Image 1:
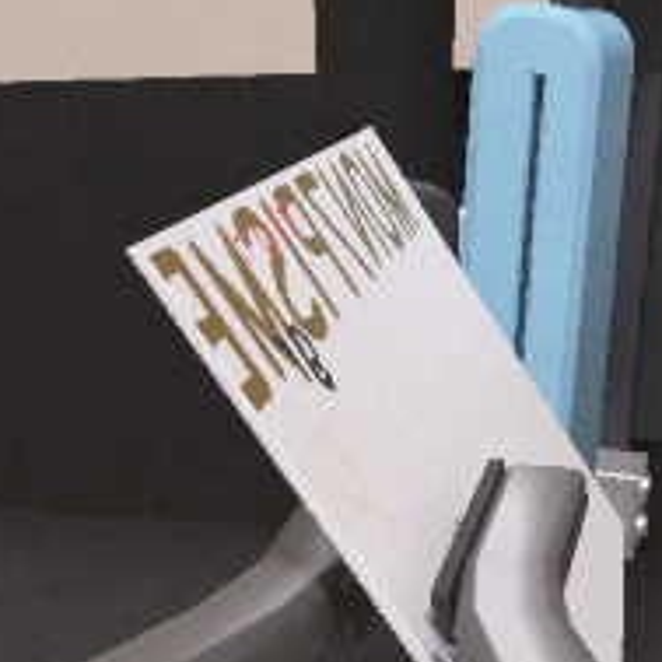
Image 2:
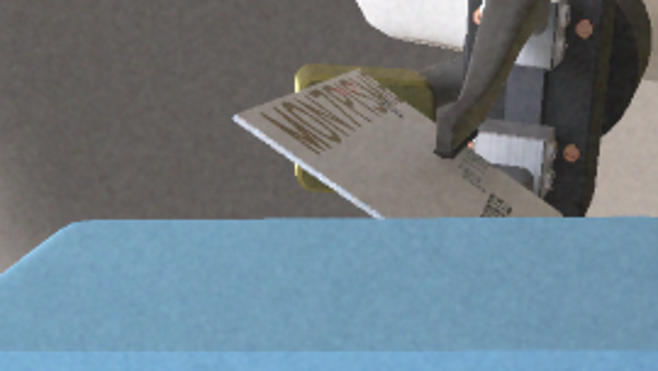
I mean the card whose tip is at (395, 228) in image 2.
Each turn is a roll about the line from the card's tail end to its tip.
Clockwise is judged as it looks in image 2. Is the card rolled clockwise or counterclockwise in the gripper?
clockwise
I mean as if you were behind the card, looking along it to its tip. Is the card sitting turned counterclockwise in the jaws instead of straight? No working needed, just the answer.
yes
